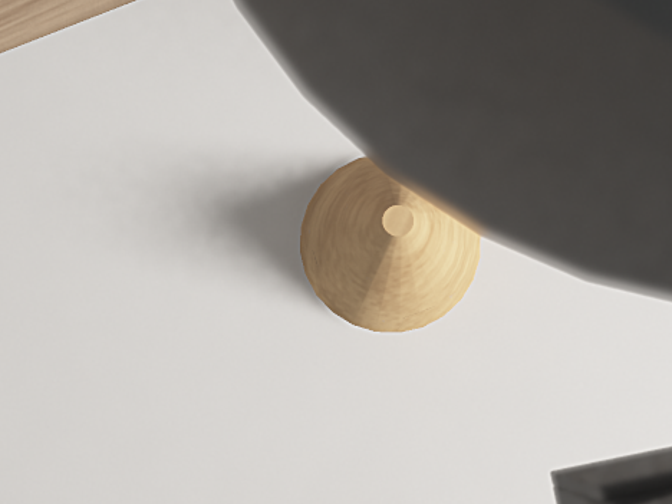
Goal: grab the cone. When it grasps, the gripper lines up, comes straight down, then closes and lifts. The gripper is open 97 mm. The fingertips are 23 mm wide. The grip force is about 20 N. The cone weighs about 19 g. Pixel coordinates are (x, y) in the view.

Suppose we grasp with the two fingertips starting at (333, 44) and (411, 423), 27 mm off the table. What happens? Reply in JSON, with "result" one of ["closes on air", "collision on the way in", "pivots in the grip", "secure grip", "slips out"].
{"result": "secure grip"}
